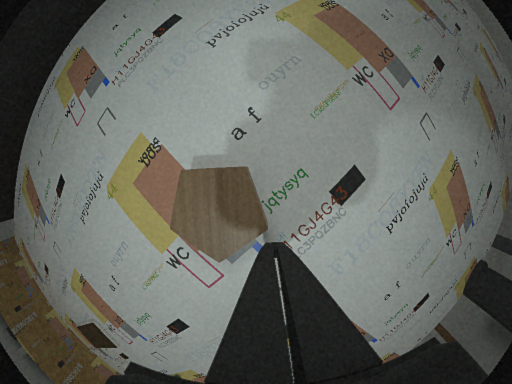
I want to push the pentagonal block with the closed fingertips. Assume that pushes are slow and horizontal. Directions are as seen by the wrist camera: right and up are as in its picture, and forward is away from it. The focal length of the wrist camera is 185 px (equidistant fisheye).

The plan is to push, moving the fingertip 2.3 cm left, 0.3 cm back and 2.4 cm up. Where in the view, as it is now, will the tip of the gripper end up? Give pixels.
[245, 218]

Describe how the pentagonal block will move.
It slides, and turns counterclockwise by about 5° (seen from above).
